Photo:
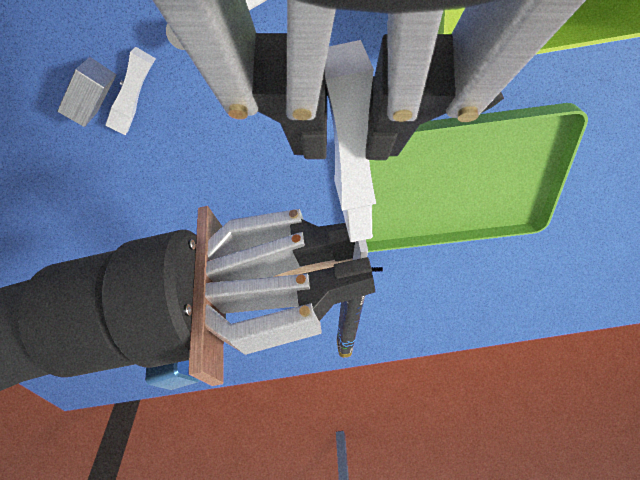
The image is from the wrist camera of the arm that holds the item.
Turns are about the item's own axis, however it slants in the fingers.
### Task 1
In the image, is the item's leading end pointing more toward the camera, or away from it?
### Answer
away
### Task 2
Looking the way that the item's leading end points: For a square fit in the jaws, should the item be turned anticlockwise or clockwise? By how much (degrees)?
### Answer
clockwise, 10°
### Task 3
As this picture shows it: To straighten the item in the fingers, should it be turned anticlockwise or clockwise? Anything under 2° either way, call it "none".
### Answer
clockwise
